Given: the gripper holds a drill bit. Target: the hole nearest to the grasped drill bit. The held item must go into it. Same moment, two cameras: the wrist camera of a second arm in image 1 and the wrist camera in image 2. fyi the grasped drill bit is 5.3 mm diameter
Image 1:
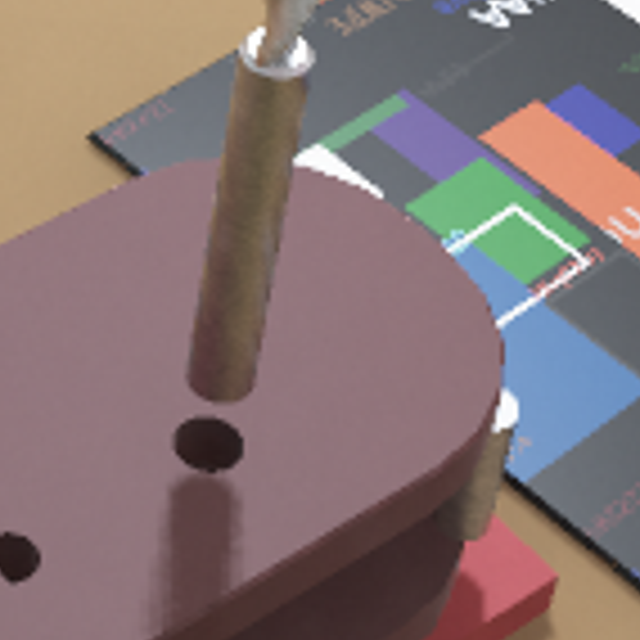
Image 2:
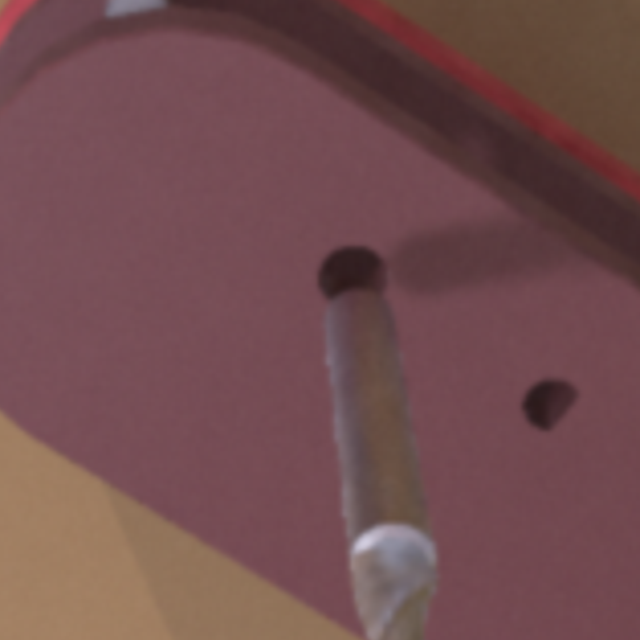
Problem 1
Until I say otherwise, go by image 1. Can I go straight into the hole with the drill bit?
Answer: Yes. It's lined up and straight, so guide it straight in.
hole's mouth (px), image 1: (208, 444)
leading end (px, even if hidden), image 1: (219, 382)
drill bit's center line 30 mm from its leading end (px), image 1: (268, 96)
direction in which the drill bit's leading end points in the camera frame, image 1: [-0.11, 0.80, 0.59]
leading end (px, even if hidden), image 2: (359, 317)
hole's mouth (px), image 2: (353, 277)
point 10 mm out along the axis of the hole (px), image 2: (361, 334)
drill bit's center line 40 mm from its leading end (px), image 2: (401, 615)
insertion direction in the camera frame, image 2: [0.02, -0.29, 0.96]
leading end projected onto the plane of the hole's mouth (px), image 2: (353, 277)
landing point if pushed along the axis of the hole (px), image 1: (208, 444)
